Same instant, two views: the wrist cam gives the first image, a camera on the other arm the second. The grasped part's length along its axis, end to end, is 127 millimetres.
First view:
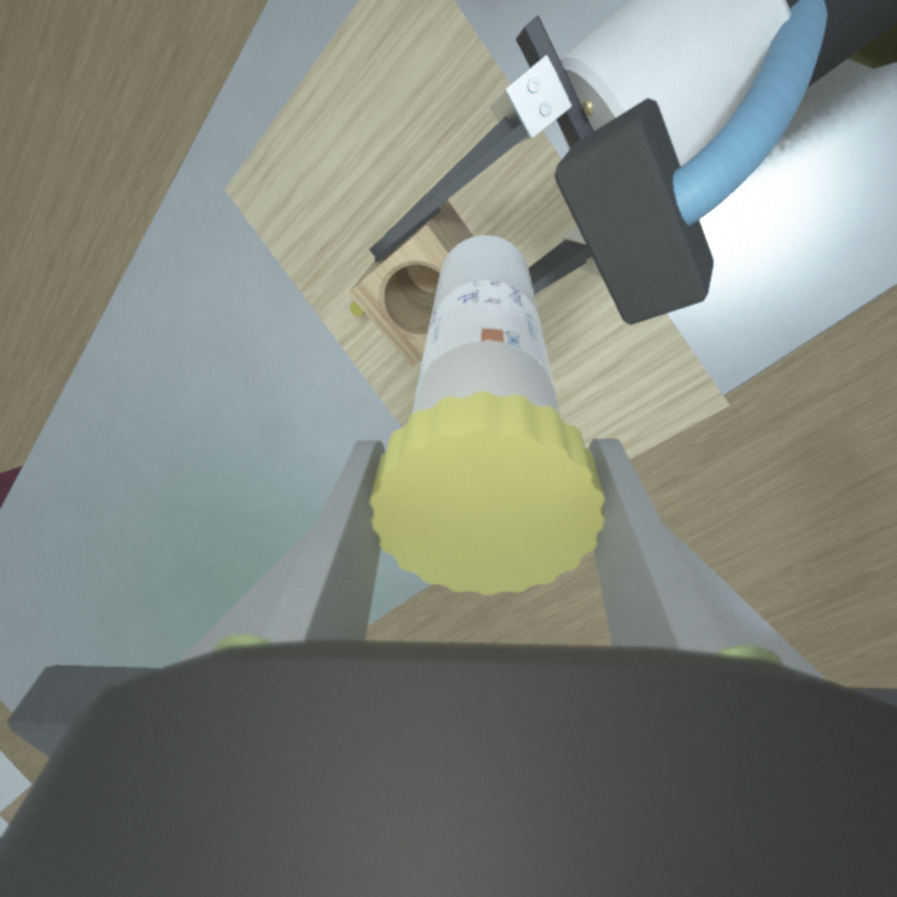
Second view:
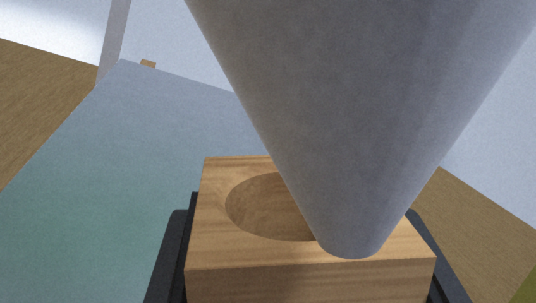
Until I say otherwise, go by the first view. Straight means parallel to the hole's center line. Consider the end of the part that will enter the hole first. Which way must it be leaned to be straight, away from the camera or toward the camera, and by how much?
Away from the camera, 2°
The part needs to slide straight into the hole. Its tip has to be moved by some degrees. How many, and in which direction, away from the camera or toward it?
2 degrees, away from the camera.
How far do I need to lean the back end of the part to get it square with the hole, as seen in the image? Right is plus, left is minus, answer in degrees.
-3°
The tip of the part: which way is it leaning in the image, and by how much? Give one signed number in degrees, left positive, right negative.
3°
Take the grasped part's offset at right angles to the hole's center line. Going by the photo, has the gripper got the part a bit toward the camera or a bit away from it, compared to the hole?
A bit toward the camera, 28.7 mm.
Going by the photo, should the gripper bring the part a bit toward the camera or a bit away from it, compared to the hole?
A bit away from the camera, 28.7 mm.
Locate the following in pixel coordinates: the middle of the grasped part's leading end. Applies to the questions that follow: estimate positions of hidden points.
(484, 257)
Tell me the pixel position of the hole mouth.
(418, 302)
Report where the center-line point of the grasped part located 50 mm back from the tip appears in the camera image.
(484, 315)
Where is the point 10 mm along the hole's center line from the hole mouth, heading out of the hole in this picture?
(414, 311)
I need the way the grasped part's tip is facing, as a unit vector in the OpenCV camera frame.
[0.05, -0.62, 0.78]
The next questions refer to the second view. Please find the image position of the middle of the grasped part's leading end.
(348, 237)
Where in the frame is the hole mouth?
(292, 193)
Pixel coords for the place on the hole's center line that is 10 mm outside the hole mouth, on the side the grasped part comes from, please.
(294, 149)
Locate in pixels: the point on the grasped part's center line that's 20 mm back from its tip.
(354, 49)
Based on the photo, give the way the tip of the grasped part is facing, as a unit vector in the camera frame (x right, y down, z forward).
[0.06, 0.92, 0.40]
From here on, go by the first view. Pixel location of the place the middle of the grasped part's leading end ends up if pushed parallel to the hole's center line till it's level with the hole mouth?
(485, 247)
